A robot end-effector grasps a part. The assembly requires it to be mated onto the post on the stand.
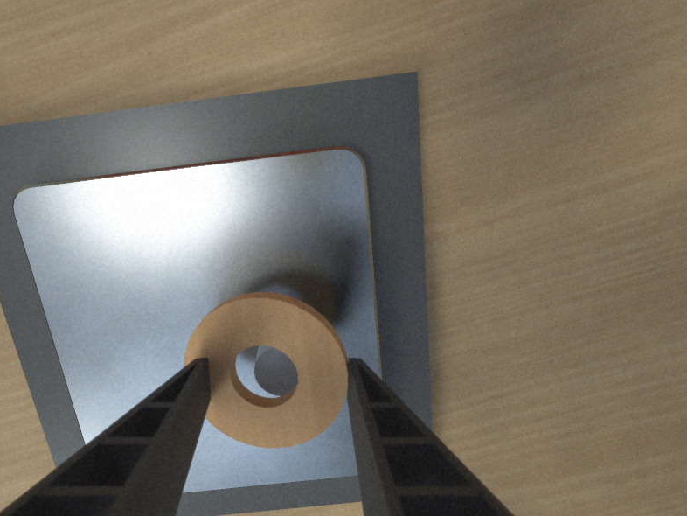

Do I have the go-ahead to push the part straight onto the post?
Not yet. Swing the part's tail end 7.6° right, pivoting on its leading end. Move the part 0.0044 m right and 0.0038 m away from the camera. Then slide it straight on.
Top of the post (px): (282, 371)
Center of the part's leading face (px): (268, 368)
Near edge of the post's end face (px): (285, 346)
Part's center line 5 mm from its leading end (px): (264, 376)
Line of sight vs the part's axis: 29.7°
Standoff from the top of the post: 0.0062 m
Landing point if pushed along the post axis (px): (269, 359)
